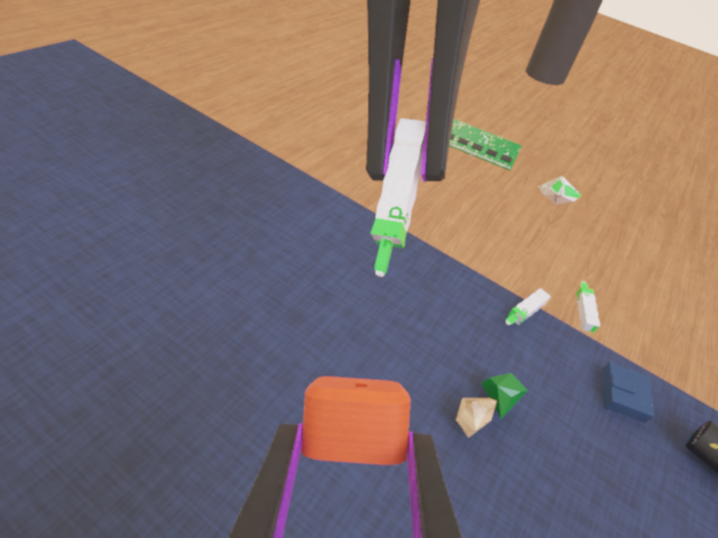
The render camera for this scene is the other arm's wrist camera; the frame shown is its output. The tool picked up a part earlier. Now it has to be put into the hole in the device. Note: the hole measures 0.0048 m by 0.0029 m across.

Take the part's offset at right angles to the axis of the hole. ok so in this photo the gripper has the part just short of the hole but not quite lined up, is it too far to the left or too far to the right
too far to the right

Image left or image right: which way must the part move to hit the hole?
Image left

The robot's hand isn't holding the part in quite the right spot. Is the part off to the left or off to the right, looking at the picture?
It's off to the right.

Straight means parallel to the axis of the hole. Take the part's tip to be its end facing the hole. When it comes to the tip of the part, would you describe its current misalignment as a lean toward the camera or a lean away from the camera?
Toward

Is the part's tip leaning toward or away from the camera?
It's leaning toward the camera.

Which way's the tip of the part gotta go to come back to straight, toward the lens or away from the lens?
Away

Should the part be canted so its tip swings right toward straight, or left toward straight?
Right

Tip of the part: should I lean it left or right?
Right.

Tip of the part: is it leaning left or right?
Left.
